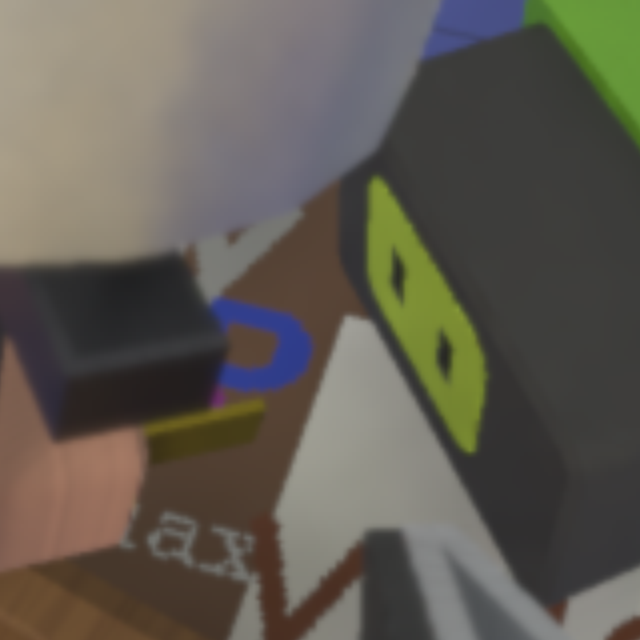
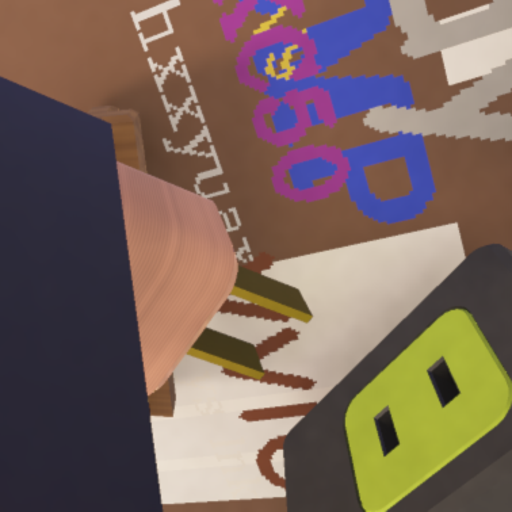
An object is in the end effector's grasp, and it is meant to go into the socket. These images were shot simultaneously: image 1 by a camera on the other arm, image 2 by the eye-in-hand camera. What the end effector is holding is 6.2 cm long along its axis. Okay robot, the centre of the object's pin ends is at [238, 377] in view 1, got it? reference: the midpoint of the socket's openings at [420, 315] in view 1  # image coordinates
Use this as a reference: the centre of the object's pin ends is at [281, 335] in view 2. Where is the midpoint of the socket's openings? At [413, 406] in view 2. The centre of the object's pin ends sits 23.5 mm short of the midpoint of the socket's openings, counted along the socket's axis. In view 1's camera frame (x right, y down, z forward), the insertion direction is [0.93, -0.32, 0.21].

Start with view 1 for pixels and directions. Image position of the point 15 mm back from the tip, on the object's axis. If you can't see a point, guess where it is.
[117, 402]

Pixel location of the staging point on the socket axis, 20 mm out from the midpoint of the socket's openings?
[265, 373]

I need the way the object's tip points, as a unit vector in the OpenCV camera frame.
[0.89, -0.14, 0.43]

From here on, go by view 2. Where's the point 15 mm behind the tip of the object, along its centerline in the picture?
[197, 304]

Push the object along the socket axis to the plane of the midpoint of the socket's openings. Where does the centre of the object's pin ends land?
[415, 413]

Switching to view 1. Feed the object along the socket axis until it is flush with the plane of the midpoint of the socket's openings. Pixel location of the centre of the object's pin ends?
[421, 309]

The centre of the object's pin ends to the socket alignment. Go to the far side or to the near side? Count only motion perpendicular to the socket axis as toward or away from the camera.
far side

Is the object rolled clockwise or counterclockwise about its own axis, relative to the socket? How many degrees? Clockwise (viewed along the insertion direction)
1° counterclockwise

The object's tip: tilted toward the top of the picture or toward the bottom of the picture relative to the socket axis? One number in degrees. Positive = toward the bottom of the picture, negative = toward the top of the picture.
8

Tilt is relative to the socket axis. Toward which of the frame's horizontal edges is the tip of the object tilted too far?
Toward the bottom edge

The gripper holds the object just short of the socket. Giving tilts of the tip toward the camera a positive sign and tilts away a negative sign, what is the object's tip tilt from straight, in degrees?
-15°

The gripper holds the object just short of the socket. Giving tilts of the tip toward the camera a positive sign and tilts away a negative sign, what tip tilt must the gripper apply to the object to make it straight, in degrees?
+15°

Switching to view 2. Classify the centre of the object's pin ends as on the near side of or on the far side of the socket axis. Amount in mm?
1 mm to the near side
